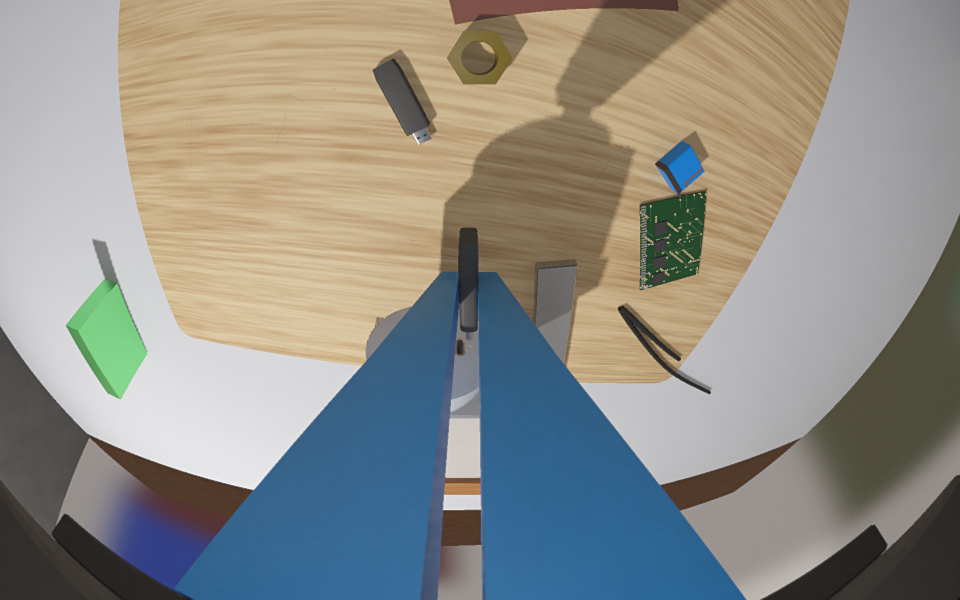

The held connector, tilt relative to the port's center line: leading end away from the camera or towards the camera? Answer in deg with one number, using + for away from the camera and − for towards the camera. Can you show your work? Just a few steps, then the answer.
If it were straight, the held connector would be seen about 46° from end-on
It's seen about 44° from end-on
Its rear end leans 46 - 44 = 2° towards the camera, so its leading end points away from the camera
Answer: 2
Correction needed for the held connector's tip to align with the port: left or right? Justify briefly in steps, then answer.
Leading end at [469, 333], port at [460, 347]
Gap along the axis ≈ 7.1 mm
Pushed straight in, it lands at [467, 345]
Its miss has a component of 7.4 px right
Scale that way ≈ 2.37 px/mm
Offset = 7.4 / 2.37 = 3.1 mm
Answer: left
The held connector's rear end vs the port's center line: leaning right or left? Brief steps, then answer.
Leading end at [469, 333]
30 mm back along its center line: [468, 274]
If it were straight, that would be at [477, 273]
The difference has a component of 8.9 px left
At about 2.82 px/mm, that's 8.9 / 2.82 = 3.2 mm
Its rear end leans asin(3.2 / 30) = 6° that way, so its leading end points right
Answer: left
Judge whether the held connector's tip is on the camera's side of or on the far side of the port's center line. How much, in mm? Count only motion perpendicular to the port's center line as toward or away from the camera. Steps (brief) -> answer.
Leading end at [469, 333], port at [460, 347]
Gap along the axis ≈ 7.1 mm
Pushed straight in, it lands at [467, 345]
Its miss has a component of 3.0 px away from the camera
Scale that way ≈ 1.72 px/mm
Offset = 3.0 / 1.72 = 1.7 mm
Answer: 1.7 mm to the far side
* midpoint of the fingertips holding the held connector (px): [468, 283]
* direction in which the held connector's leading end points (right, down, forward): [-0.01, 0.77, 0.64]
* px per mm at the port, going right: 2.4
